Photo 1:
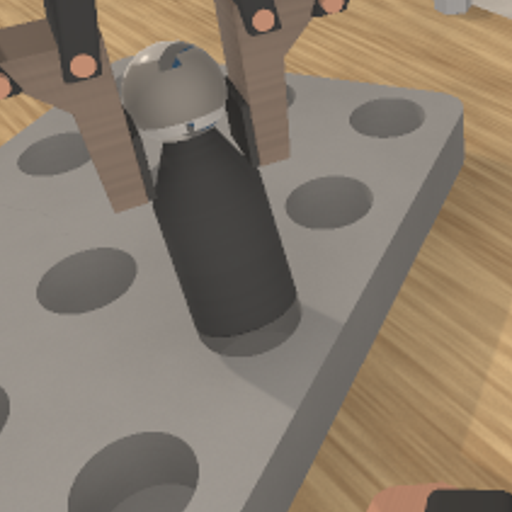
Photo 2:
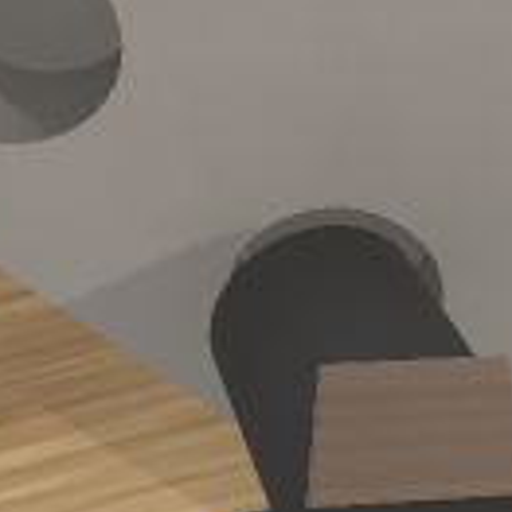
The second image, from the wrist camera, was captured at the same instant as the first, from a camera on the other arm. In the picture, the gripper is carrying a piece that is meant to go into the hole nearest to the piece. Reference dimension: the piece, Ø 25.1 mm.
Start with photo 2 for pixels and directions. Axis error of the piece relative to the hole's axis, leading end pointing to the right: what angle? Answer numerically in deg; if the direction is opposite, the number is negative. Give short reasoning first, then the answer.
Leading end at [317, 317]
10 mm back along its center line: [342, 364]
If it were straight, that would be at [313, 372]
The difference has a component of 28.8 px to the right
At about 9.24 px/mm, that's 28.8 / 9.24 = 3.1 mm
Its tail end leans asin(3.1 / 10) = 18° that way, so its leading end points to the left
Final answer: -18
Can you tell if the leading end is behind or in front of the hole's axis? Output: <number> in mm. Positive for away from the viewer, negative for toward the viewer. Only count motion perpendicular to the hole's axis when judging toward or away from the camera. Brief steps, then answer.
Photo 2: leading end at [317, 317], hole at [337, 296]
Photo 1: leading end at [246, 309], hole at [249, 317]
Let g be the gap along the axis, d the offset away from photo 2's camera, and s the offset to the right in photo 2
s ≈ -2.1 mm
In photo 2 it looks 2.5 mm out along the axis: 0.59 g + 0.81 d + 0.01 s = 2.5
In photo 1 it looks -0.3 mm across the axis (right is positive): 1.0 d - 0.06 s = -0.3
Solving: g = 4.9 mm, d = -0.4 mm
Final answer: -0.4
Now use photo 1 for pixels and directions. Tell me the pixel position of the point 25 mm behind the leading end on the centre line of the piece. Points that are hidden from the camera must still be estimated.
[215, 214]
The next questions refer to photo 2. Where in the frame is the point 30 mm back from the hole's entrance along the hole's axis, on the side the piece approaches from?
[326, 473]
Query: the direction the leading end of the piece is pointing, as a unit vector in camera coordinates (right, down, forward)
[-0.44, -0.43, 0.79]
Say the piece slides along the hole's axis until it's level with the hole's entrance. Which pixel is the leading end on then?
[319, 293]
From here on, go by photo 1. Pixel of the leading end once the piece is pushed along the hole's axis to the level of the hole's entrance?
[249, 323]
